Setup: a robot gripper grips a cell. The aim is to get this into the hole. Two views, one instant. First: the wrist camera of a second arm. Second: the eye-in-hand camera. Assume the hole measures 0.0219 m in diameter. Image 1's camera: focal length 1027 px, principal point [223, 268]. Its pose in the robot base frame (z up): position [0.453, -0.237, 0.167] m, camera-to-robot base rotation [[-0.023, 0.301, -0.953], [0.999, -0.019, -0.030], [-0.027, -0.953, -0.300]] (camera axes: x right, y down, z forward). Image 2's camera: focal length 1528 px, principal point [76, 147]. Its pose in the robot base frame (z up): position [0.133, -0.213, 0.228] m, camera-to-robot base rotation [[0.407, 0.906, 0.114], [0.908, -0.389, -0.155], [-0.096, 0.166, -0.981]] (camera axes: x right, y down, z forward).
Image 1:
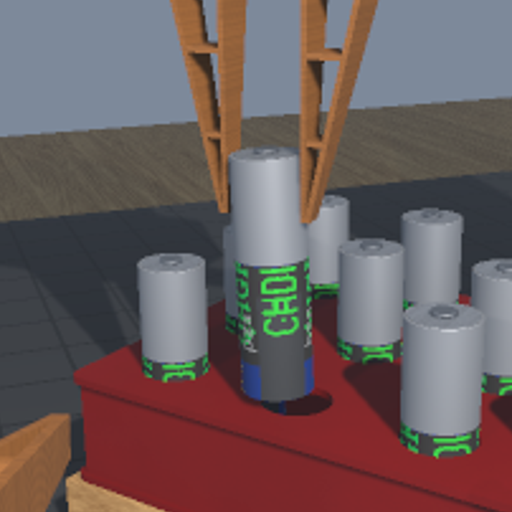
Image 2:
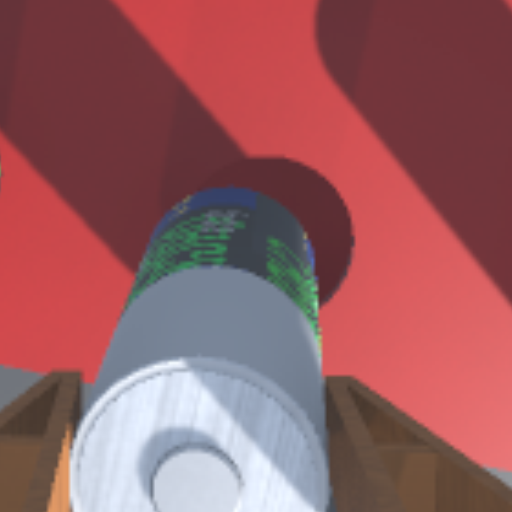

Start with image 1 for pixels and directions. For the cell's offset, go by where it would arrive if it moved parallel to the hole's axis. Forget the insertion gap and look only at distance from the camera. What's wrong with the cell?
Too close to the camera.
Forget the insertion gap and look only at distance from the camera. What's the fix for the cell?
Move it away from the camera.
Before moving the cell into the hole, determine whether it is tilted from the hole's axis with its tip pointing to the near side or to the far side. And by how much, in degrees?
Near side, 0.8°
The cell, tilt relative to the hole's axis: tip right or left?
Right
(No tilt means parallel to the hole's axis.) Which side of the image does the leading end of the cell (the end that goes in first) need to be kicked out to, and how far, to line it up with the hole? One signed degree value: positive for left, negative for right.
2.1°
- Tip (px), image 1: [278, 387]
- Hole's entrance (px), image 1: [296, 399]
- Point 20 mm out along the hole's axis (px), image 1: [295, 336]
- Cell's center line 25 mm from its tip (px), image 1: [274, 307]
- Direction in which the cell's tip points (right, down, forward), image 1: [0.06, 0.96, 0.28]
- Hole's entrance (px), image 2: [266, 241]
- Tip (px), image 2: [229, 269]
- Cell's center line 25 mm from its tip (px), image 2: [220, 326]
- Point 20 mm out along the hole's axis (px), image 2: [270, 281]
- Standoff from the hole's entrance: 4.2 mm
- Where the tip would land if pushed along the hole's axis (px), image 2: [229, 261]
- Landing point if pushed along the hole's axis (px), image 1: [278, 401]
